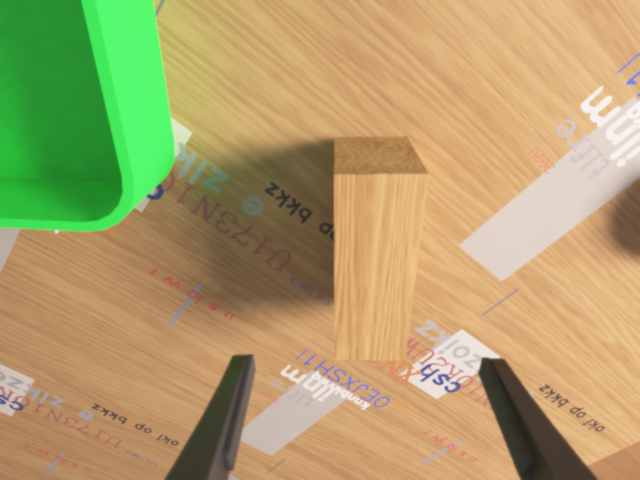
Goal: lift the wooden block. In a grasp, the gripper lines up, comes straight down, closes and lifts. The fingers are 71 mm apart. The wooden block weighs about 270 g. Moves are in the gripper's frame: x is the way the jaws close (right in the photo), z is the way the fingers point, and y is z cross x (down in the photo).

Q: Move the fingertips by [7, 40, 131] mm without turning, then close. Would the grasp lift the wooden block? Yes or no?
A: Yes

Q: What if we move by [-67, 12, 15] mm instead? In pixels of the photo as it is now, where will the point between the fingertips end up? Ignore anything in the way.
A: [181, 351]

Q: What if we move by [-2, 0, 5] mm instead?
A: [359, 349]

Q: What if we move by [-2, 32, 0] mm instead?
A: [356, 425]

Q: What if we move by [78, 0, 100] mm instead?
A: [501, 219]

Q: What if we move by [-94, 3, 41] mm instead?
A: [135, 289]

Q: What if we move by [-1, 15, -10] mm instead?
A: [363, 419]

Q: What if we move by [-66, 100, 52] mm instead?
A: [235, 415]
